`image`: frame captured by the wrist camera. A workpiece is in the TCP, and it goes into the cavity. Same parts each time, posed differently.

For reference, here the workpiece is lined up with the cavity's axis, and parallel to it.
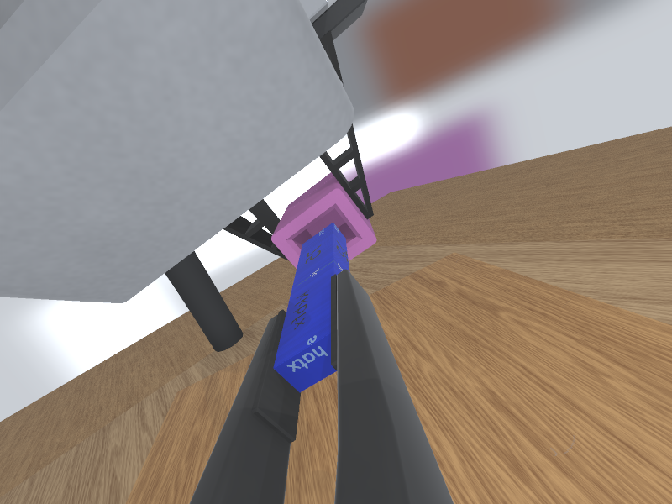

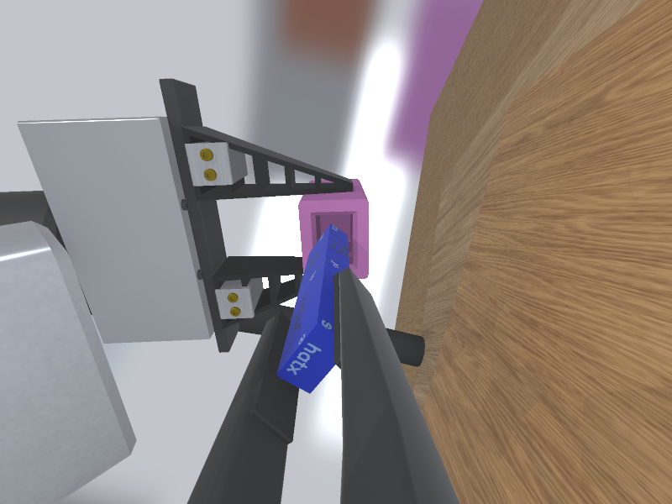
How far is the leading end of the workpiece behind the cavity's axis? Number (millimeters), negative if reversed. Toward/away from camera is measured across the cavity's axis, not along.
0

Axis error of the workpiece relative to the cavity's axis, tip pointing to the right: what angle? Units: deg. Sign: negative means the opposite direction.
1

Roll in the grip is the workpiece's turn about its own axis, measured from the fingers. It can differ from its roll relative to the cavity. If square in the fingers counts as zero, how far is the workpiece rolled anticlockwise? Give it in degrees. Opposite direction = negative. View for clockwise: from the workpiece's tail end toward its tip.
19

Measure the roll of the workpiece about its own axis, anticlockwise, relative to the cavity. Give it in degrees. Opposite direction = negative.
-36

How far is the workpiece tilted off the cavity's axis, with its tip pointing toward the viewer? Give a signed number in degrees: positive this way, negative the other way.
-1

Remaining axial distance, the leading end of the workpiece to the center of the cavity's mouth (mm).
2 mm

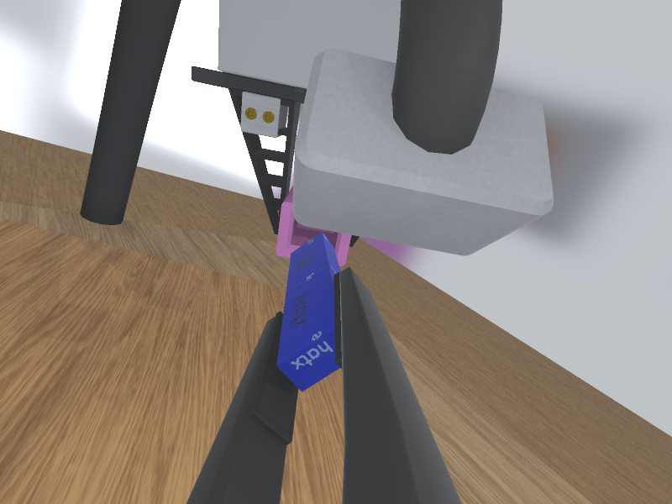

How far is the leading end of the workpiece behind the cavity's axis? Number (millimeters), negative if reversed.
-2

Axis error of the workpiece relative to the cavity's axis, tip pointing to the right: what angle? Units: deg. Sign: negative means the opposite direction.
-4

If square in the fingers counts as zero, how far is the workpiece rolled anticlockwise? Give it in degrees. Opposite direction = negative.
-2

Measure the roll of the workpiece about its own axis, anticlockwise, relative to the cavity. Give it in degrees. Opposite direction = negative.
45

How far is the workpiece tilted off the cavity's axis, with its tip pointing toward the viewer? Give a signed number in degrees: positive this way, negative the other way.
-4

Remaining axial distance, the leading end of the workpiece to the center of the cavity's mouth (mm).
26 mm

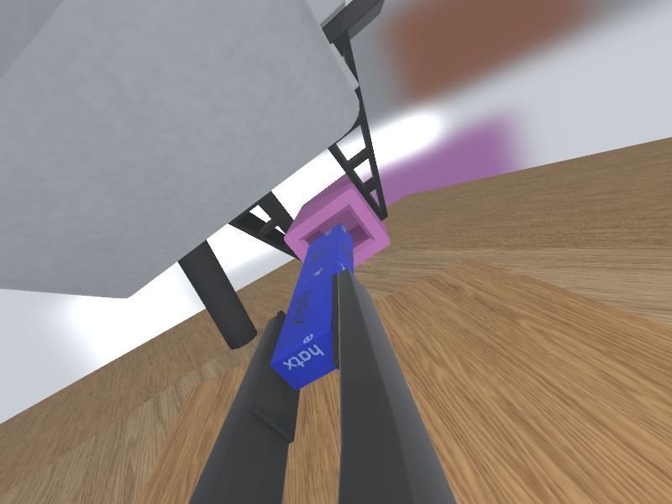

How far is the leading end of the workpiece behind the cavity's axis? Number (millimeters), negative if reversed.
1

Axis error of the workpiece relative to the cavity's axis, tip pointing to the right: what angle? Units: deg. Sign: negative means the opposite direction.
0

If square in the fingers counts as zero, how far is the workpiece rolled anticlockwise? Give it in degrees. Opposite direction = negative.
0

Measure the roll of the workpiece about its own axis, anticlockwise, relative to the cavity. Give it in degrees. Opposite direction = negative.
0

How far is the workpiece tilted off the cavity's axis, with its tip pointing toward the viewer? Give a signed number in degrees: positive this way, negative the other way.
0

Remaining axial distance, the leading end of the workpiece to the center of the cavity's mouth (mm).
1 mm

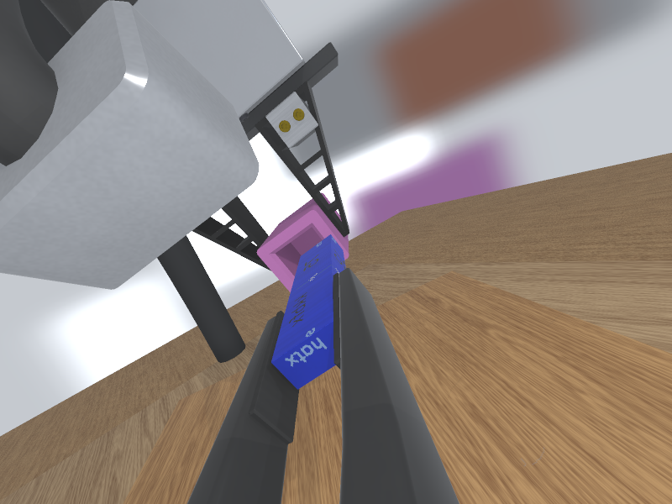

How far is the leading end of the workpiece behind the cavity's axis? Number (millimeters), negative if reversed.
-10

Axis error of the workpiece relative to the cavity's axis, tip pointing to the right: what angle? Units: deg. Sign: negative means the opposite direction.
-2

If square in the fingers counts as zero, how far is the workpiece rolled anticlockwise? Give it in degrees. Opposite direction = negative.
0

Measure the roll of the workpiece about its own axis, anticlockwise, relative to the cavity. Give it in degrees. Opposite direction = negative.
0

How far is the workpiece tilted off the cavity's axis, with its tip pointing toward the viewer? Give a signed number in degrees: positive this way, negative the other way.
-3

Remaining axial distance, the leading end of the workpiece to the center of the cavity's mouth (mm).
17 mm

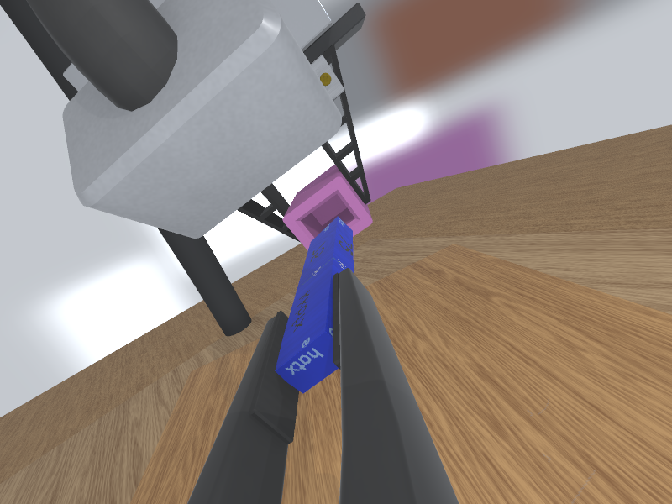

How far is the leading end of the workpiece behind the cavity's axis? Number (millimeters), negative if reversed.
-2

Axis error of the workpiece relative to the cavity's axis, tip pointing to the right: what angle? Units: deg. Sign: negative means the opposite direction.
2

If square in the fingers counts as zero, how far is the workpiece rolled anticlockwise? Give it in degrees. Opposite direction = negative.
9

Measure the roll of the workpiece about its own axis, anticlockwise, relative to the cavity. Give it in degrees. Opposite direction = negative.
9

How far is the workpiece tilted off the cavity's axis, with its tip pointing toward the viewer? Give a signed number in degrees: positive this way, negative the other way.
1

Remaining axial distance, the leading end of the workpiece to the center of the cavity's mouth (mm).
27 mm

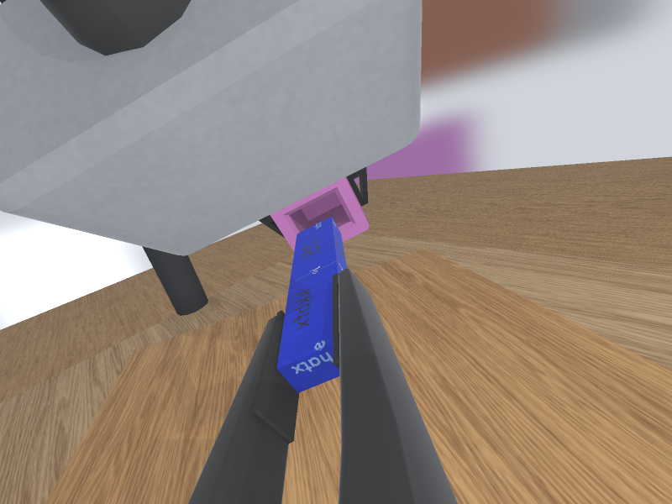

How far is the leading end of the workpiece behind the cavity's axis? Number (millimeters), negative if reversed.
2

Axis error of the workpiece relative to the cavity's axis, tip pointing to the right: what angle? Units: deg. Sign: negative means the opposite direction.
0

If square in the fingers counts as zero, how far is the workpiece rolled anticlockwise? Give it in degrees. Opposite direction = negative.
-9

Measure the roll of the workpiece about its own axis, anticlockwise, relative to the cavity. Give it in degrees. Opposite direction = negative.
0

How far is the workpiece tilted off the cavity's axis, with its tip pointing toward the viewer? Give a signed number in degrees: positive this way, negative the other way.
0

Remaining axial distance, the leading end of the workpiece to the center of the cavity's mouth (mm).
11 mm
